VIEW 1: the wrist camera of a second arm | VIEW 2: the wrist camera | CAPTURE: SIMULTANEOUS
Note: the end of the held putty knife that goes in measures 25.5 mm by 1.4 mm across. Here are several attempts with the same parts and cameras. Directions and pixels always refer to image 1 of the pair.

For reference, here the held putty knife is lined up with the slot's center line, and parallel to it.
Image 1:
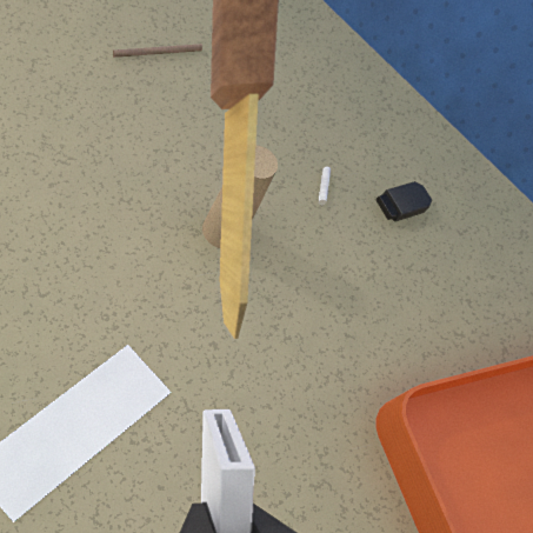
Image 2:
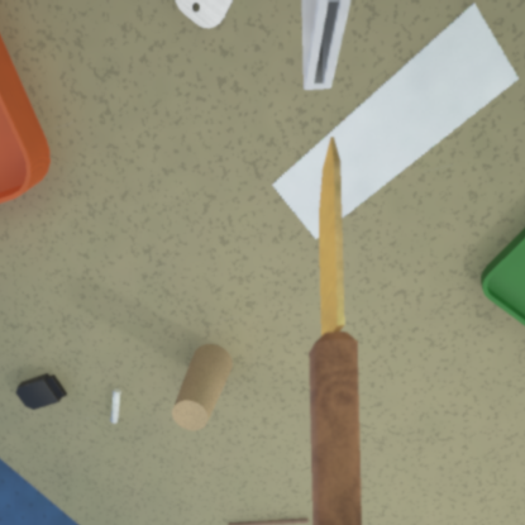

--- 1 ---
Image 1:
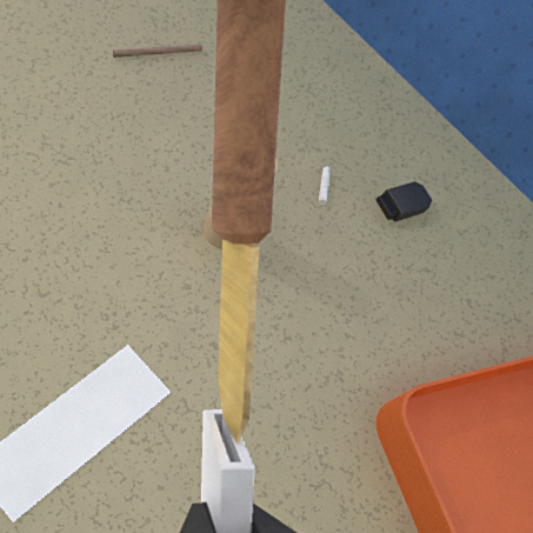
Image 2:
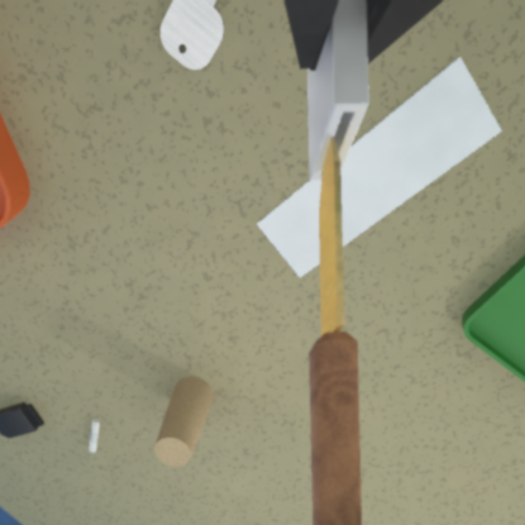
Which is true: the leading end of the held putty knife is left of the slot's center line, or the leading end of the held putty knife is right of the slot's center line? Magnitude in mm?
right, 0.9 mm
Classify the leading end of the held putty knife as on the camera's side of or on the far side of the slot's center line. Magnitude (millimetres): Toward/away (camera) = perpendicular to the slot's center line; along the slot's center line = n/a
far side, 2.3 mm
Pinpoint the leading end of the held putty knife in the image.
(230, 430)

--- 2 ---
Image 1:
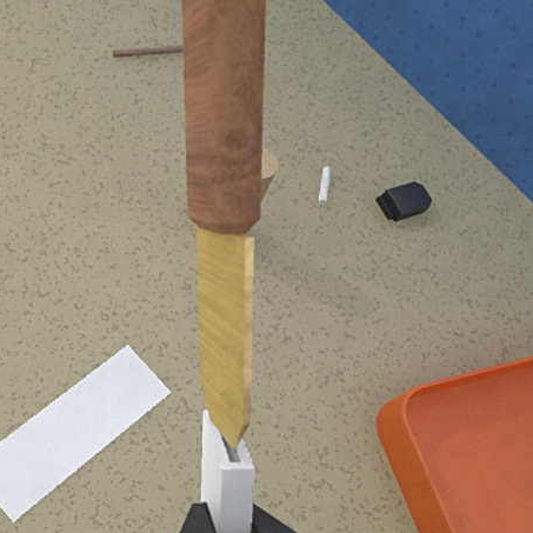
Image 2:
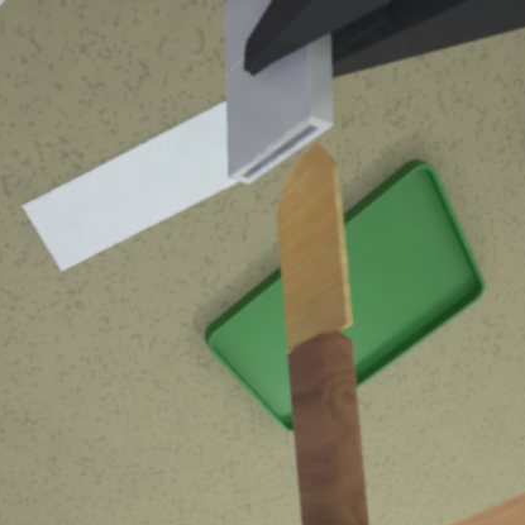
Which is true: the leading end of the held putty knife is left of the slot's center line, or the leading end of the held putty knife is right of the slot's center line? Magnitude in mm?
left, 0.8 mm
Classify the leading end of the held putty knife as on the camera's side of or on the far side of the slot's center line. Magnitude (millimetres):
camera's side, 6.8 mm
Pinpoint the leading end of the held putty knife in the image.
(222, 433)

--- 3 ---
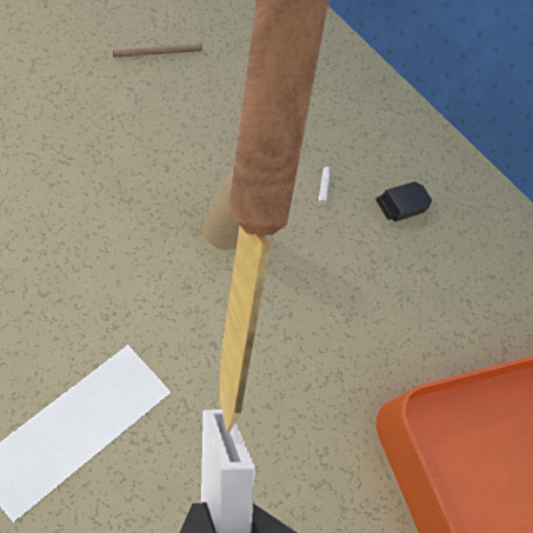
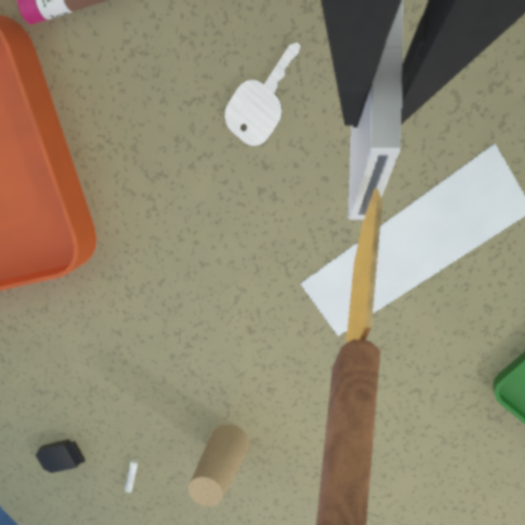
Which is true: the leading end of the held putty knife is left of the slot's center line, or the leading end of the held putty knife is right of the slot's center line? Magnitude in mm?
left, 0.5 mm
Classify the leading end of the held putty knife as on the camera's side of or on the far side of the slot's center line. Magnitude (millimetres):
far side, 2.6 mm
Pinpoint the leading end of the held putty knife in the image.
(224, 415)

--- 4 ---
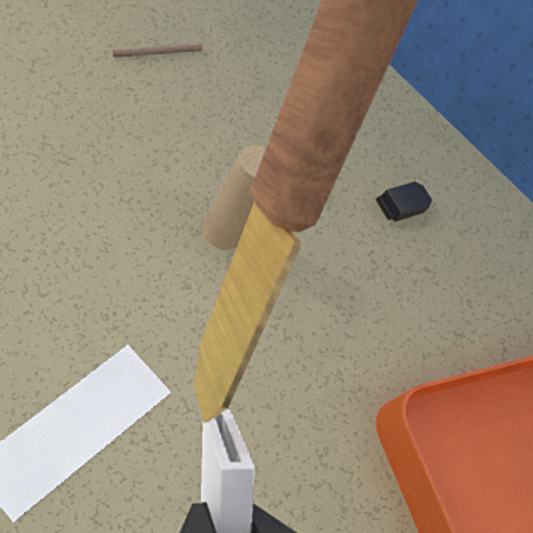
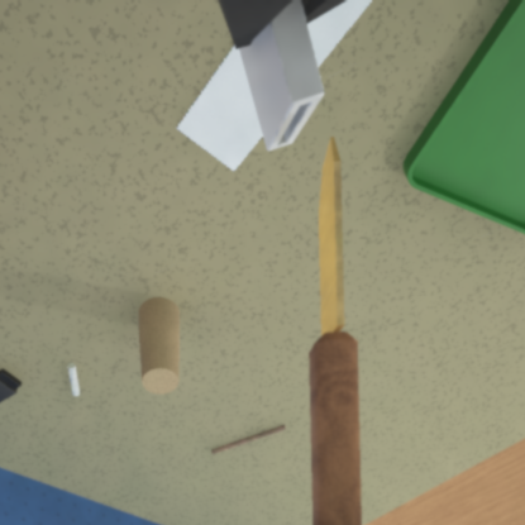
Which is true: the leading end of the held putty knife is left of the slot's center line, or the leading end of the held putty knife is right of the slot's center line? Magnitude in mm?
left, 5.8 mm
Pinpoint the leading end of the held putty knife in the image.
(200, 403)
